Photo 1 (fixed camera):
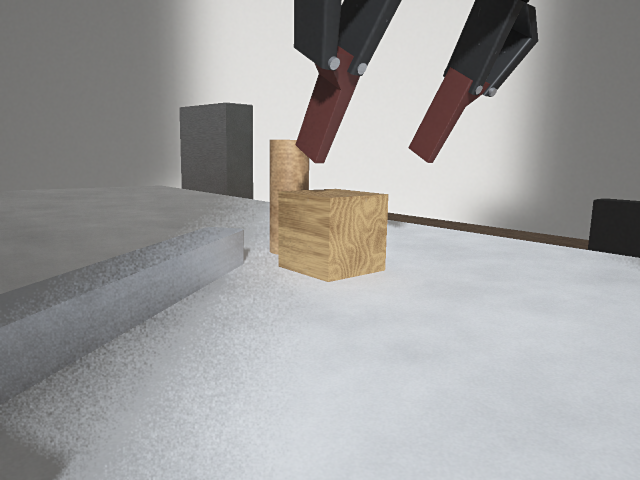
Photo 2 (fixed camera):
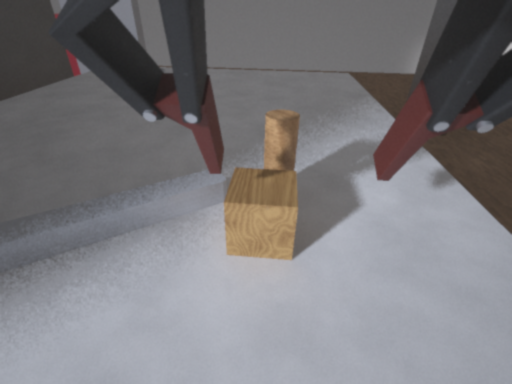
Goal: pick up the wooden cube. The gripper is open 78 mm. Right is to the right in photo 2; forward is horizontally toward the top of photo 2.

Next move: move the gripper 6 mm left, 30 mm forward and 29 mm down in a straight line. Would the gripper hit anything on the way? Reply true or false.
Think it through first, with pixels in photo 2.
Path of the gripper's tip: (298, 163) to (279, 182)
Height above the table: 58 mm to 29 mm
Nothing is in the way.
Answer: false
